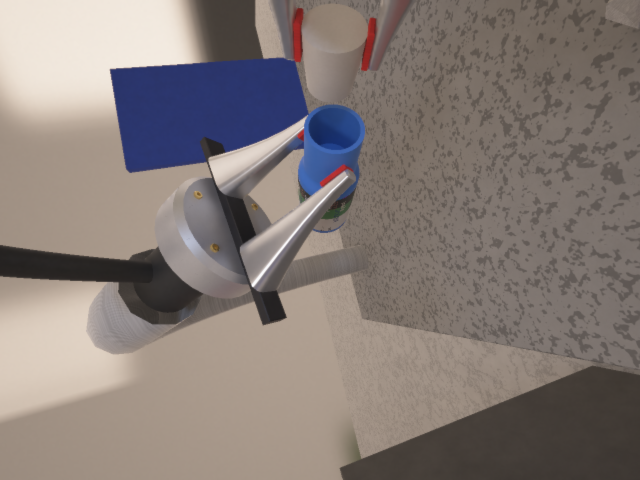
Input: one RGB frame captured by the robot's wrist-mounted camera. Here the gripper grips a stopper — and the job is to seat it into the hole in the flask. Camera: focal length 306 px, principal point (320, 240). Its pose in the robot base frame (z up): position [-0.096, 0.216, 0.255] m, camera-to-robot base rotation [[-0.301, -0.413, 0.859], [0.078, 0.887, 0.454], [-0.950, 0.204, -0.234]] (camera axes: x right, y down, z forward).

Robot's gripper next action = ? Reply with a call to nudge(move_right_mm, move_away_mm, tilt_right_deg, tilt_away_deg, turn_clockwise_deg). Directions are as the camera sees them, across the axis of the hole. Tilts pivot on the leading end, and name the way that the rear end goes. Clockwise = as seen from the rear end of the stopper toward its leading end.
nudge(4.4, -15.6, 0, 3, 0)
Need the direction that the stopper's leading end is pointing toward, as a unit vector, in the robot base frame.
[0.70, 0.70, -0.12]
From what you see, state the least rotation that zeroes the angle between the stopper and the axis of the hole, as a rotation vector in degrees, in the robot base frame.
[1, -1, 3]
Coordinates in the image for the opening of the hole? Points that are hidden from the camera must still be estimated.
(334, 128)
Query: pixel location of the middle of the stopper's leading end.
(329, 83)
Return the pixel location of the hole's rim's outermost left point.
(308, 125)
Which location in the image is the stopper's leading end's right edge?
(352, 86)
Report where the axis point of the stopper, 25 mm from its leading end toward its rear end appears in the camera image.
(334, 29)
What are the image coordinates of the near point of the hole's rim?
(332, 149)
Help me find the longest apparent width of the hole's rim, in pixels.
52 px
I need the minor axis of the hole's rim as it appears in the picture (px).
42 px
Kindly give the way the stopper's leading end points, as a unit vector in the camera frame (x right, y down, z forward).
[-0.04, 0.31, 0.95]
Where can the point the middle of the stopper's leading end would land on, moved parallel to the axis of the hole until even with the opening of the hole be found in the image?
(328, 101)
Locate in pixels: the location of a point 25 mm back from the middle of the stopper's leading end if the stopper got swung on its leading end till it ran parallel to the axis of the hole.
(334, 27)
